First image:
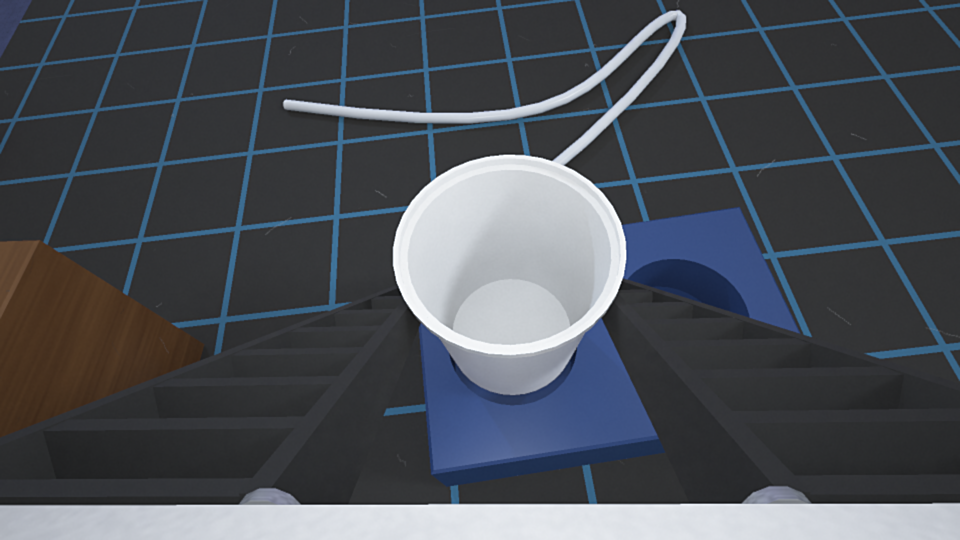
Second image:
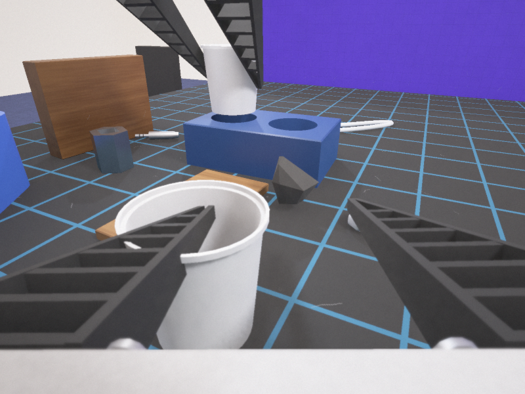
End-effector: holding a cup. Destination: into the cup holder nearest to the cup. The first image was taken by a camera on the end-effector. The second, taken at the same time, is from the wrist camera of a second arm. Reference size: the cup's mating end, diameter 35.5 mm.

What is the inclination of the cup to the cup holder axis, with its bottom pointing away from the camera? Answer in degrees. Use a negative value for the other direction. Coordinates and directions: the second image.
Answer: -0.2
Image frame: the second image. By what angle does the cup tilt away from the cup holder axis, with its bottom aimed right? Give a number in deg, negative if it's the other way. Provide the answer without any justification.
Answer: 0.2
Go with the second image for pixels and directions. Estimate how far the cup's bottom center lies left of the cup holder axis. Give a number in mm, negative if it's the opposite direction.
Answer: 0.0
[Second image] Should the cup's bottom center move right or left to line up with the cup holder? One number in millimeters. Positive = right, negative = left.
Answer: 0.0
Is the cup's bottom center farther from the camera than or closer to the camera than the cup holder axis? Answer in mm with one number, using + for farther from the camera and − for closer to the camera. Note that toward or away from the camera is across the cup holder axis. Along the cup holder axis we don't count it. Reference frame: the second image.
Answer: 0.3
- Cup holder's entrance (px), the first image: (512, 340)
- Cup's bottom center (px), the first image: (511, 332)
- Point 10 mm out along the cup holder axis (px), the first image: (511, 327)
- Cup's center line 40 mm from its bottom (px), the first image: (508, 264)
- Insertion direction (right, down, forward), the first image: [0.06, 0.48, 0.88]
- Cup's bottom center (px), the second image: (233, 110)
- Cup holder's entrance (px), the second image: (234, 117)
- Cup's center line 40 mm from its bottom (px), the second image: (232, 57)
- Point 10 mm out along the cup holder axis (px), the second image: (233, 104)
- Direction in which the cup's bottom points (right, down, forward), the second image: [-0.01, 0.89, 0.46]
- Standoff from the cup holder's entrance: 5.6 mm
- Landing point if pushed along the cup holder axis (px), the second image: (234, 117)
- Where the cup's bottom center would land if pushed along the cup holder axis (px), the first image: (511, 339)
